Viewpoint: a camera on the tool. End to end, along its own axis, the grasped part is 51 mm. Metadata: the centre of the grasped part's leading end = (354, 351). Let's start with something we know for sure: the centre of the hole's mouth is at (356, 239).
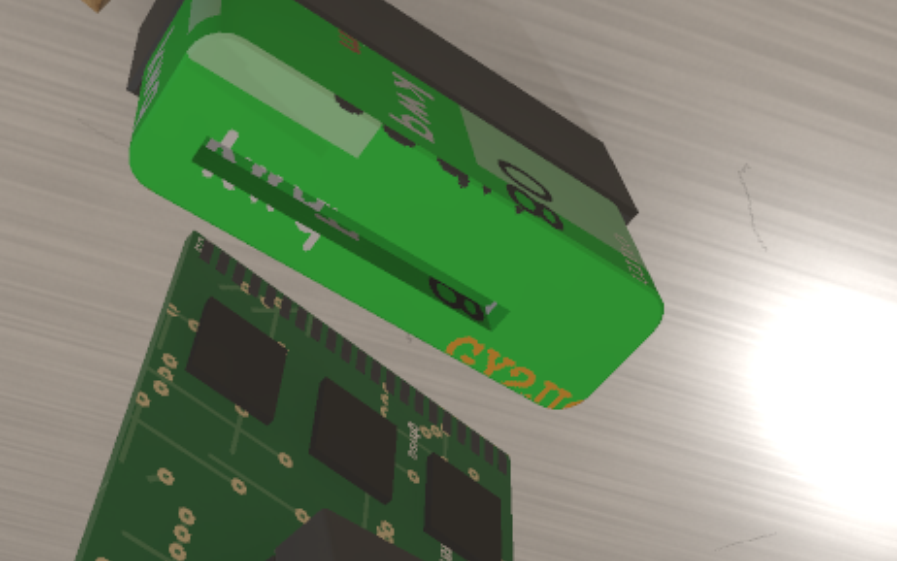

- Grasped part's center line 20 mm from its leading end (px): (339, 476)
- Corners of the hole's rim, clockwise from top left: (207, 135), (510, 310), (491, 331), (190, 161)
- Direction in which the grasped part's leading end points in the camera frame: [0.15, -0.63, 0.76]
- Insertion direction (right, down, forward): [0.02, -0.61, 0.79]
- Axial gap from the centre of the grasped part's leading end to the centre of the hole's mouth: 26.7 mm
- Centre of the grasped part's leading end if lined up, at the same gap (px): (372, 362)
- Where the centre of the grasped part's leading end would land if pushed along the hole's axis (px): (341, 228)
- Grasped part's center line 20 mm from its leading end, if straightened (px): (367, 473)
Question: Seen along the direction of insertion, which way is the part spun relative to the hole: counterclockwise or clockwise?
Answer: It's spun clockwise.
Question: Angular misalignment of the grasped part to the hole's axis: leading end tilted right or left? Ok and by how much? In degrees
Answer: Right, 7.7 deg
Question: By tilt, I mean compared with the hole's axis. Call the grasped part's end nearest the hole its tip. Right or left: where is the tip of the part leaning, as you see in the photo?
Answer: right
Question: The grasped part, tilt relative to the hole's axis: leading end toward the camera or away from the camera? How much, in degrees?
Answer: Toward, 0.5 deg
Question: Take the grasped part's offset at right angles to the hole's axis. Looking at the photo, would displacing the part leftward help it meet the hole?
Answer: No
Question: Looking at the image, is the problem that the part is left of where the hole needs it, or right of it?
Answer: It's left of it.
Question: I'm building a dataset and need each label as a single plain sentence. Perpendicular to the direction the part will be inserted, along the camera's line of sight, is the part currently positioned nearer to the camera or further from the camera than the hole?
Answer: It is positioned nearer to the camera.
